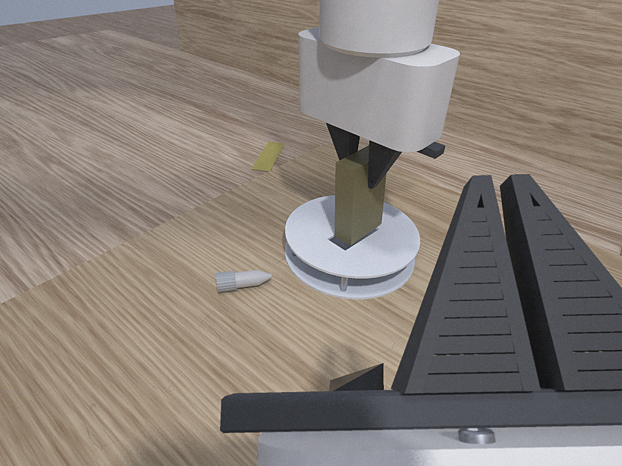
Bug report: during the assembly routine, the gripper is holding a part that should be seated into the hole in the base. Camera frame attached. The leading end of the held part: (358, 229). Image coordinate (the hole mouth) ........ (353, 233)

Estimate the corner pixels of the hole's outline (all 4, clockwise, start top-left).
(327, 238), (361, 218), (379, 229), (345, 250)
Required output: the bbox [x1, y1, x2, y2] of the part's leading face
[334, 215, 381, 245]
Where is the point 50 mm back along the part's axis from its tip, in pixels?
(361, 175)
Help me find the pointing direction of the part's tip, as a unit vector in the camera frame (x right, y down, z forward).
[0.02, 0.80, 0.59]
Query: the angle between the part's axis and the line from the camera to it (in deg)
54°
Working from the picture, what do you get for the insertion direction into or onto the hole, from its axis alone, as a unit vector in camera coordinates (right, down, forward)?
[-0.04, 0.80, 0.60]
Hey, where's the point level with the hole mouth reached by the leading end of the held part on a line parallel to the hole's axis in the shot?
(358, 231)
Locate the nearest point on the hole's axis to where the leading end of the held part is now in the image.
(353, 232)
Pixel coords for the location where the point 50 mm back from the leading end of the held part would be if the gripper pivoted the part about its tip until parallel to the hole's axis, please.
(366, 175)
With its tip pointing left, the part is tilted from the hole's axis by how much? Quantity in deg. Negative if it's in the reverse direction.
-4
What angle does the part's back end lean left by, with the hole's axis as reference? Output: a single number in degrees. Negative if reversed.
4
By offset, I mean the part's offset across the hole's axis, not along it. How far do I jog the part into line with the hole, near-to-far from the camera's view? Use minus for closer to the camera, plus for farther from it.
-4.6 mm
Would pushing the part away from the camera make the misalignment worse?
Yes
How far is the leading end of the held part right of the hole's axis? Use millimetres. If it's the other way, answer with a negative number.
3.3
